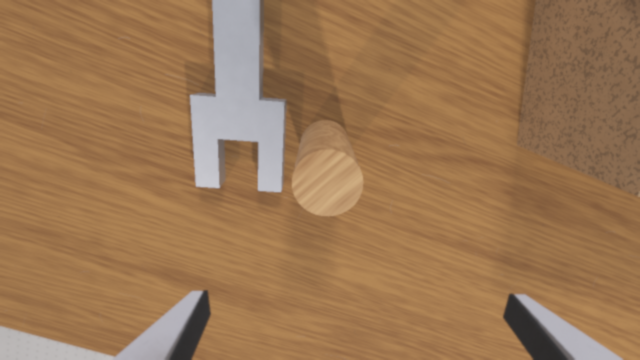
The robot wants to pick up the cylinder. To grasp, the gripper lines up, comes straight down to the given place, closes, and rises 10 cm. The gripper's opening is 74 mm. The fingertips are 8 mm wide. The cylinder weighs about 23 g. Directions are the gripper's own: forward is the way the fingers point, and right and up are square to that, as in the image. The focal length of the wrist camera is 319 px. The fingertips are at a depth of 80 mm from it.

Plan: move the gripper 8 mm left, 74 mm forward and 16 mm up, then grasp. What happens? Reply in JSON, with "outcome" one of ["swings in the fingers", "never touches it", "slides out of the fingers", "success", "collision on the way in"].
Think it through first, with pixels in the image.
Open fingertips: (242, 156) and (406, 158)
Their height above the table: 41 mm
Way in: clear.
The fingers overlap it by 23 mm from their tips.
Width at the pads: 27 mm
Once gripped, the pads press on it head-on.
Weight: about 23 g
Center of mass: (325, 160), 4 mm horizontally from the middle of where it's gripped
The pads can hold that.
Answer: {"outcome": "success"}

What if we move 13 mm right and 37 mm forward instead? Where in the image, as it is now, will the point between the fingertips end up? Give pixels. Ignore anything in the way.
(381, 230)

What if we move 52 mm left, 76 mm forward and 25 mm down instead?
(233, 235)

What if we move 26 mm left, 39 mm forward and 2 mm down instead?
(274, 230)

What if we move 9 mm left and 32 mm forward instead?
(322, 237)

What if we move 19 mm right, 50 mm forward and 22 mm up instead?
(396, 163)

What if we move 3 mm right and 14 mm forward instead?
(363, 269)

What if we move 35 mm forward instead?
(346, 233)
